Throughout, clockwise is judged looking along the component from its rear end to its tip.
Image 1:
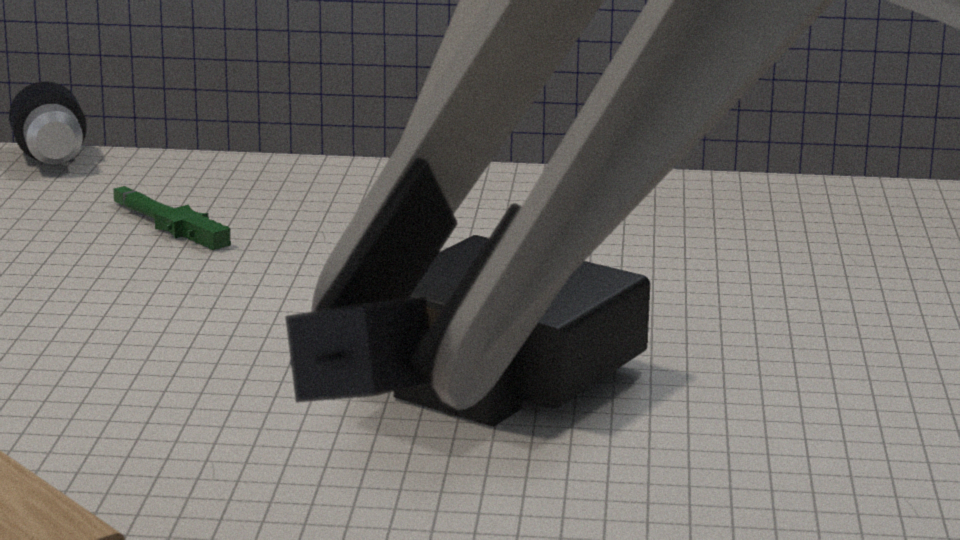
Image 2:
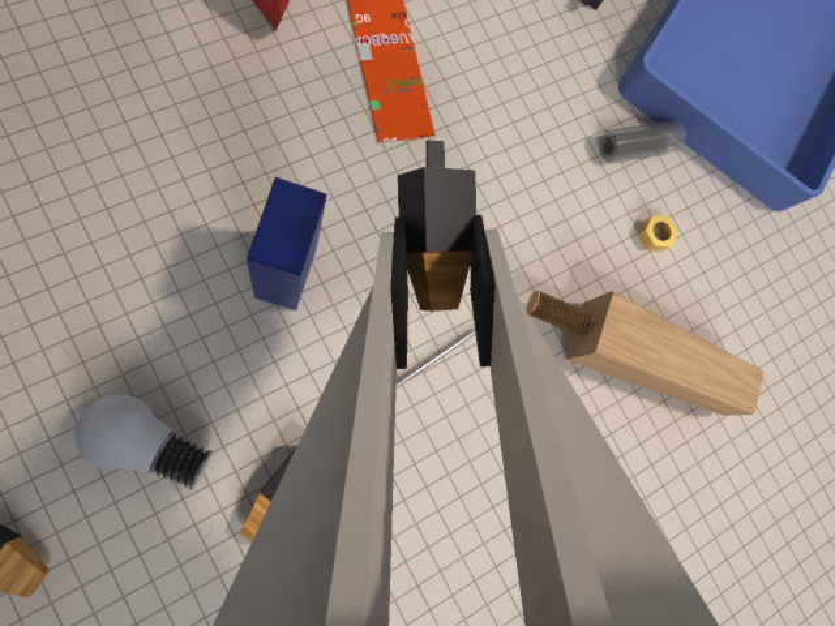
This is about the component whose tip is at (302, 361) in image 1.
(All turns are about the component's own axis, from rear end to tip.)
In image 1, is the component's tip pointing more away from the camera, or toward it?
Toward
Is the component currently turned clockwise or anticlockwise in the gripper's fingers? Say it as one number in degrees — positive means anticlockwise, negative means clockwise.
-29.9
